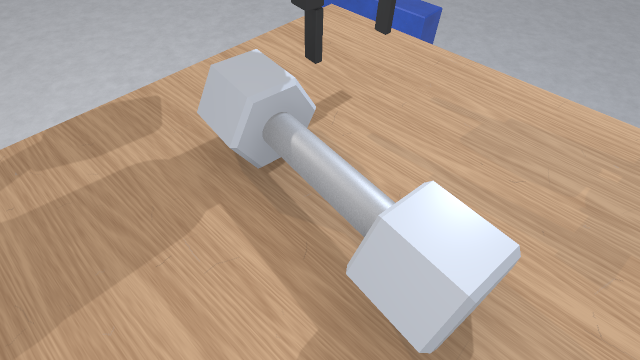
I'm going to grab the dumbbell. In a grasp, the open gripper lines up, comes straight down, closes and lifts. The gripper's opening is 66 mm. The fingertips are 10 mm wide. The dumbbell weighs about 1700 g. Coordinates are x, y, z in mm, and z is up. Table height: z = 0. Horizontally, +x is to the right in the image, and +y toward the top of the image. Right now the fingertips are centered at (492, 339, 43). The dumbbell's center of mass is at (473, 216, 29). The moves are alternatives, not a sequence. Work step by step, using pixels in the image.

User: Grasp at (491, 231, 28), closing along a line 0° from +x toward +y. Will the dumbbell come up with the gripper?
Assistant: Open fingertips: (302, 156) and (411, 157)
Their height above the table: 28 mm
Way in: a finger hits the dumbbell at (299, 134).
Answer: No.

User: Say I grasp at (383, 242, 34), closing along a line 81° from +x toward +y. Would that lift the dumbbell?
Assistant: Open fingertips: (154, 172) and (200, 101)
Their height above the table: 34 mm
Way in: a finger hits the dumbbell at (206, 80).
Answer: No
